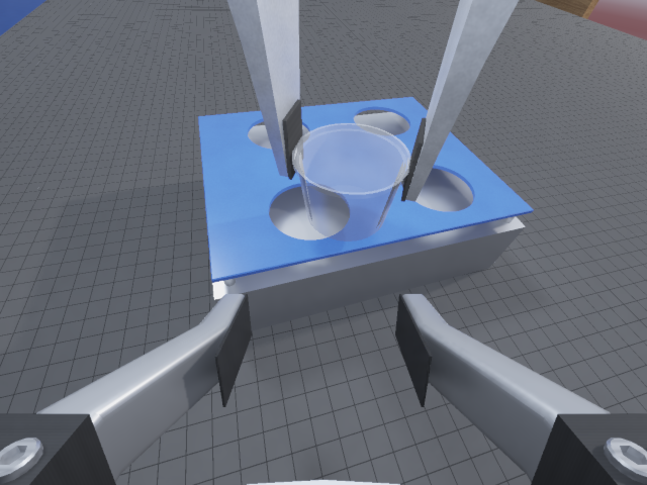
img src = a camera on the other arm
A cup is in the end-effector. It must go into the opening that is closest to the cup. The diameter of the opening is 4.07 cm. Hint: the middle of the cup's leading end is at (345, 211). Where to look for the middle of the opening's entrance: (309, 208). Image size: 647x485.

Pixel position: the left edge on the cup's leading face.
(307, 208)
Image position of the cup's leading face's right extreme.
(384, 213)
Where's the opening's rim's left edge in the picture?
(269, 205)
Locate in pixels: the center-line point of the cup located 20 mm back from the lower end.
(349, 175)
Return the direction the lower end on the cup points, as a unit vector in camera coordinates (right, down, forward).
[-0.01, 0.62, 0.78]
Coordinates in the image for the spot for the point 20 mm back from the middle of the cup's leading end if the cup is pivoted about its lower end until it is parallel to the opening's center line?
(351, 175)
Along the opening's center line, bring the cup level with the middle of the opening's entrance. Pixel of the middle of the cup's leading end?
(343, 224)
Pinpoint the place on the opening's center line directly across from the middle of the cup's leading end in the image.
(310, 195)
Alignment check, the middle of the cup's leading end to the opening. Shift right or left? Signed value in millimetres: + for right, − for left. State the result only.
-17
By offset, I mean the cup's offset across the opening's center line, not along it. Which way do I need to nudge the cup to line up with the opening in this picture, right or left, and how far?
Left, 17 mm
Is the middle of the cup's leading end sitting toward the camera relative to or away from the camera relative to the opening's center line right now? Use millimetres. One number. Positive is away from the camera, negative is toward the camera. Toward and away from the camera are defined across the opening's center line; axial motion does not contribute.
-9
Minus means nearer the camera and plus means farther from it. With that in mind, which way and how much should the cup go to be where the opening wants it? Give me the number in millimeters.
+9 mm
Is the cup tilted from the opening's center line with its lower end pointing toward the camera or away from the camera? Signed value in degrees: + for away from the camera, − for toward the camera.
1
